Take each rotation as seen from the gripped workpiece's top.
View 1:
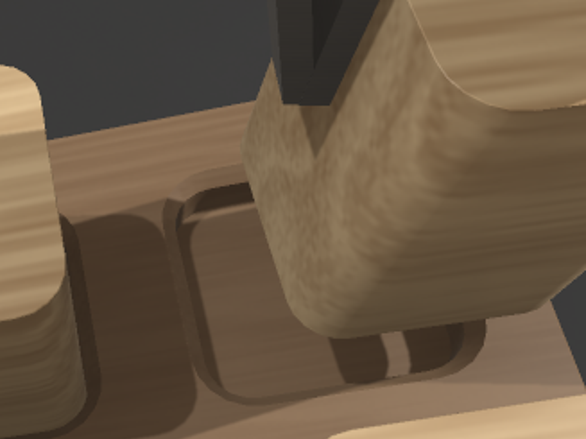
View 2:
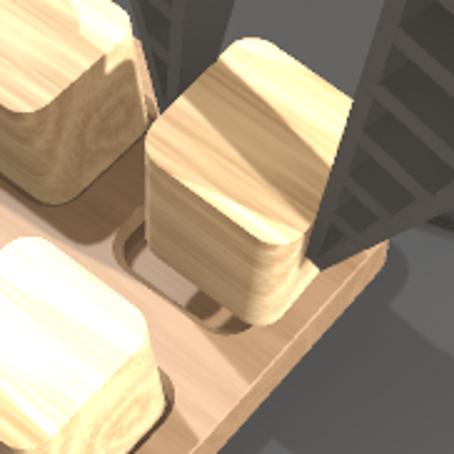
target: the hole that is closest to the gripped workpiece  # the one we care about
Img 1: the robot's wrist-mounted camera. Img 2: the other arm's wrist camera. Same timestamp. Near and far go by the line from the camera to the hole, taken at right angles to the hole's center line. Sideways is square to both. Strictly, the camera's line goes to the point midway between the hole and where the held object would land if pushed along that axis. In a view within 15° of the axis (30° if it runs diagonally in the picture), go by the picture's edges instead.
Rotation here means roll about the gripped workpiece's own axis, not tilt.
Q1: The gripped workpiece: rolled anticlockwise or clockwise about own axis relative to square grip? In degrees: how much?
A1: anticlockwise, 9°
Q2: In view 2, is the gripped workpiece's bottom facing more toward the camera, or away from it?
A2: away
